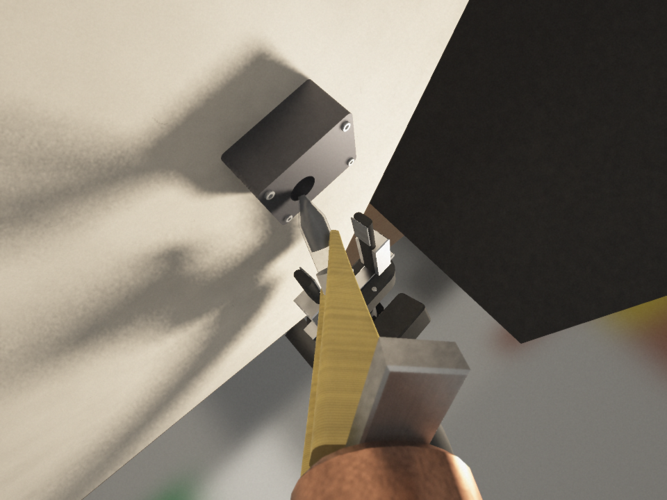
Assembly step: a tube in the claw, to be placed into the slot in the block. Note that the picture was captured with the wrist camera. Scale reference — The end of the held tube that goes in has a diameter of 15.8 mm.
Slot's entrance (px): (302, 188)
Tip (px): (301, 195)
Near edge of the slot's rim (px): (297, 183)
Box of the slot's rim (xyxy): [290, 176, 314, 200]
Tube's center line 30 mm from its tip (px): (322, 246)
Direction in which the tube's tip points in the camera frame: [-0.38, -0.92, -0.11]
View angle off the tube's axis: 84.4 deg
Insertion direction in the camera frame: [-0.67, -0.70, 0.25]
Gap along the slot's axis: 3 mm
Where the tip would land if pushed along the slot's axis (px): (297, 192)
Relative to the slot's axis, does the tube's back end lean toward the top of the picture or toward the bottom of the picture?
Down
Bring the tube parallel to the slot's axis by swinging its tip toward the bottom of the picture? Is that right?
Yes
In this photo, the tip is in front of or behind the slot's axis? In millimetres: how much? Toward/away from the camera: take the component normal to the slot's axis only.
In front, 1 mm
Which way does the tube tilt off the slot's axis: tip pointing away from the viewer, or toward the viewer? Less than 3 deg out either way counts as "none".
Toward
